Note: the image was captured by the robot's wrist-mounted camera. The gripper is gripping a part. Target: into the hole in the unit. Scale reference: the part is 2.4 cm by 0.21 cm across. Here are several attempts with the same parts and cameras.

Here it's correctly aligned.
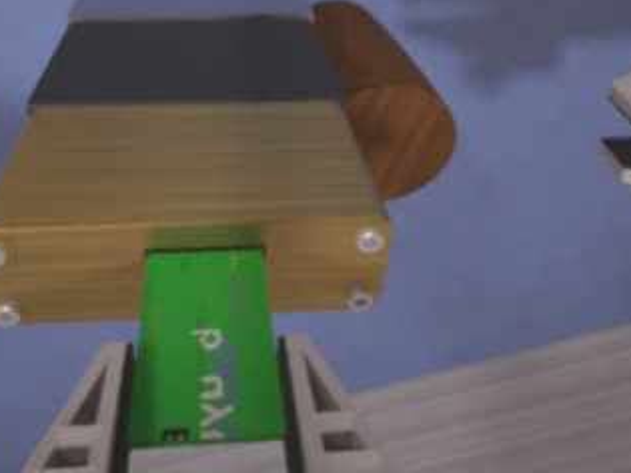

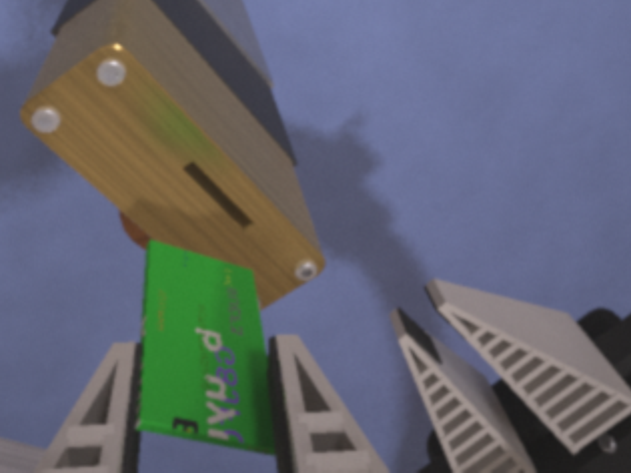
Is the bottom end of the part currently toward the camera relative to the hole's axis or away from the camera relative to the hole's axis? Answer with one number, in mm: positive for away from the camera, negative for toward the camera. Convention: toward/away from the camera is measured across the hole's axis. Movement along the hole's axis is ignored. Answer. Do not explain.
-0.6

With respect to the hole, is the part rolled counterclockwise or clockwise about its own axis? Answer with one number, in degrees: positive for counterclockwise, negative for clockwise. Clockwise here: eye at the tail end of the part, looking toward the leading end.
26

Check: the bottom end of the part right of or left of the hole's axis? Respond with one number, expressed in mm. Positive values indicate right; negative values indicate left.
-5.4

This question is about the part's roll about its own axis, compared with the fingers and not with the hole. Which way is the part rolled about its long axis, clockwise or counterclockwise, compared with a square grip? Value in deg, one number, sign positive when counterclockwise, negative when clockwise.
-27

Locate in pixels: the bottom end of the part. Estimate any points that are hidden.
[200, 257]

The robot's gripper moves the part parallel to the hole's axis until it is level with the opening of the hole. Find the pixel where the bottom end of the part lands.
[196, 198]

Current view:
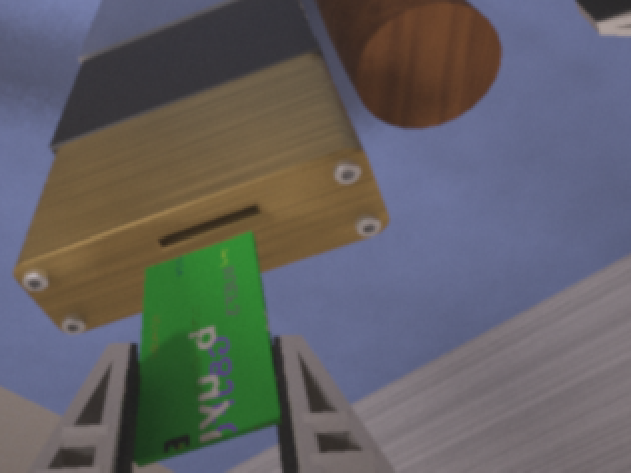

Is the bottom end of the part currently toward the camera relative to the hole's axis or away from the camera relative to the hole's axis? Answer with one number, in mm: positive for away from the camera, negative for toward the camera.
-5.2

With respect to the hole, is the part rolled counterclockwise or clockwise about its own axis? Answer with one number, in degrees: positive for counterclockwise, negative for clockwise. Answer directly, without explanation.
-1

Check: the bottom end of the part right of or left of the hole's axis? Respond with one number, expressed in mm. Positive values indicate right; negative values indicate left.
-2.0

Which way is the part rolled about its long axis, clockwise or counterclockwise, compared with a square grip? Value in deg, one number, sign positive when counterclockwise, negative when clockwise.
22

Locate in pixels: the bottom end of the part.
[200, 251]

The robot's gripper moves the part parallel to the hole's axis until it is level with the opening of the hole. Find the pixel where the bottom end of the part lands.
[199, 212]

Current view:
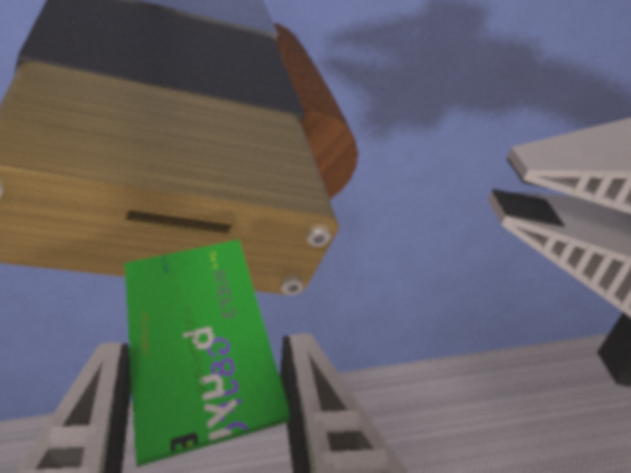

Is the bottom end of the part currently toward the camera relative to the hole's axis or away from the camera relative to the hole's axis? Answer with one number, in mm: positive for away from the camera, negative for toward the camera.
-5.6

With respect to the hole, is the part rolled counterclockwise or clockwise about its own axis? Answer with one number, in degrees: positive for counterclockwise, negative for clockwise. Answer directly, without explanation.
18

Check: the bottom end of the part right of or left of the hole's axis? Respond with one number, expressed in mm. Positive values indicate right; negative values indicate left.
0.4

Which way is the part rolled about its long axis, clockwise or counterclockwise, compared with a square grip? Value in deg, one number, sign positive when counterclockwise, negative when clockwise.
0

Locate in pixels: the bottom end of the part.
[183, 253]

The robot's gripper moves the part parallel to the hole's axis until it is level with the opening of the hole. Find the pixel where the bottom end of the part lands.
[181, 206]
